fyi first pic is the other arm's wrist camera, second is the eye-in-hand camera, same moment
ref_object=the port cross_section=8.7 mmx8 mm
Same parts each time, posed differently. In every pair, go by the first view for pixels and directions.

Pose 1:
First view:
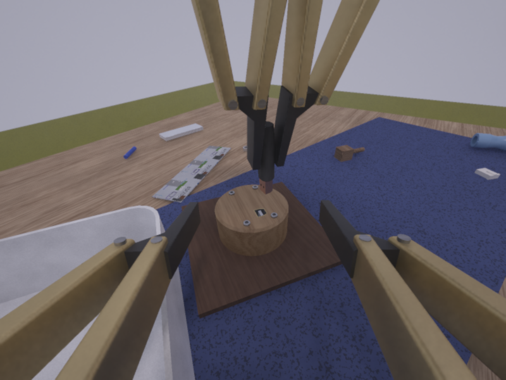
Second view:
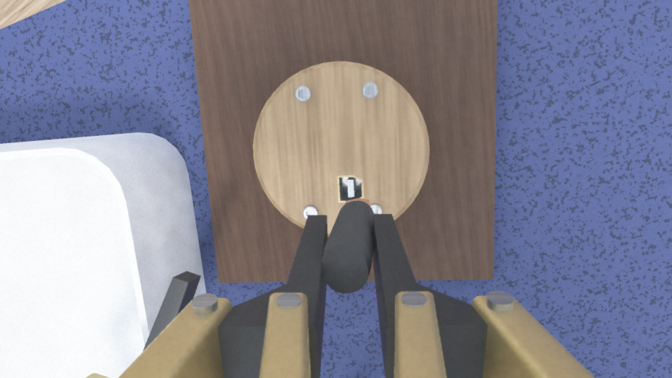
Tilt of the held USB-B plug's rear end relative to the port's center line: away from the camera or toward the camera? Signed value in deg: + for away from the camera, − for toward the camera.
0
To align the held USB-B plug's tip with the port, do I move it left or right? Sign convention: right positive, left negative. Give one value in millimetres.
-5
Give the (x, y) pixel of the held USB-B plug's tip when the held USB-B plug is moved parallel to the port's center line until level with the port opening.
(266, 212)
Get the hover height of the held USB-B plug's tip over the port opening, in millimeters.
22 mm

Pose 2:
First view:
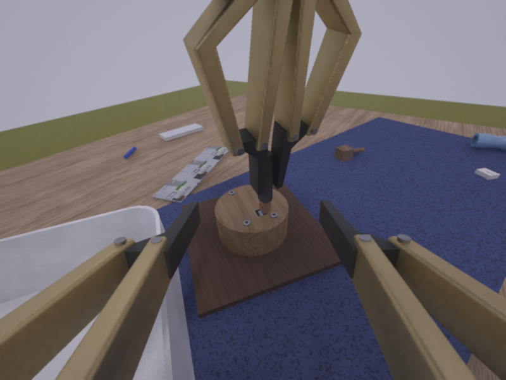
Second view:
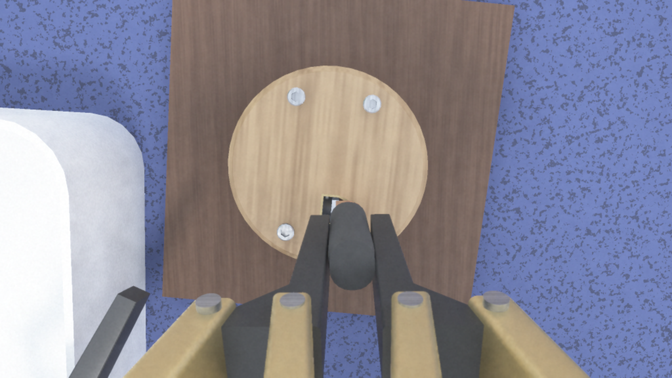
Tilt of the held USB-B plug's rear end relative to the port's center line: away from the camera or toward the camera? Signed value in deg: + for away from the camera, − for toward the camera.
0
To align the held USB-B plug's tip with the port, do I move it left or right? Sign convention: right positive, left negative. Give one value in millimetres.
-4
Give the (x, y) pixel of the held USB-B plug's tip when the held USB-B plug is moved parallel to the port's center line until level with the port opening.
(265, 211)
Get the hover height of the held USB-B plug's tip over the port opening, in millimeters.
1 mm

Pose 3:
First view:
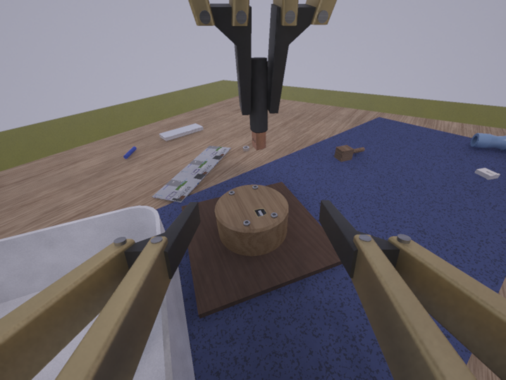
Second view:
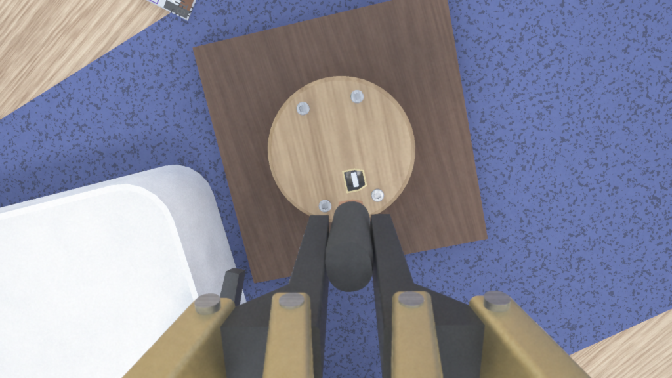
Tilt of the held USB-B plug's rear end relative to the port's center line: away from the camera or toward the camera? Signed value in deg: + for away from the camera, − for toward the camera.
0
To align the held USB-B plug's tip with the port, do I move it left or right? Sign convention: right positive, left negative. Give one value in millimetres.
0
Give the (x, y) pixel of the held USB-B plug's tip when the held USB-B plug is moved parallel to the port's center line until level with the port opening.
(260, 212)
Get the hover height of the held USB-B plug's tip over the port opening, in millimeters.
58 mm

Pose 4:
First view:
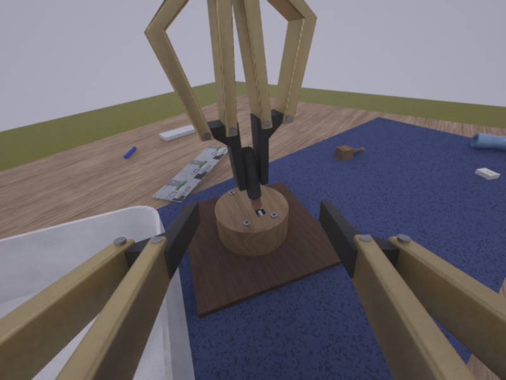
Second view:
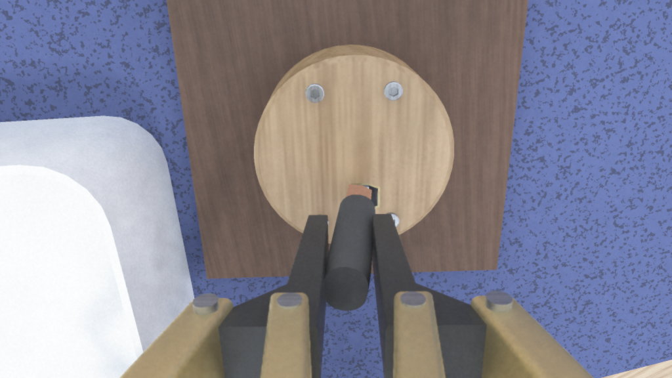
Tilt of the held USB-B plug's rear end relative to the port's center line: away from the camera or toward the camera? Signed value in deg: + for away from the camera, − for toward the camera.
-2
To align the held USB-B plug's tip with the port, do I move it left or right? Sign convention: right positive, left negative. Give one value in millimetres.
3
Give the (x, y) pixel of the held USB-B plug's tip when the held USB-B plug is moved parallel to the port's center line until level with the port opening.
(257, 211)
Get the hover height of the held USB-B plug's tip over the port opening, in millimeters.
5 mm
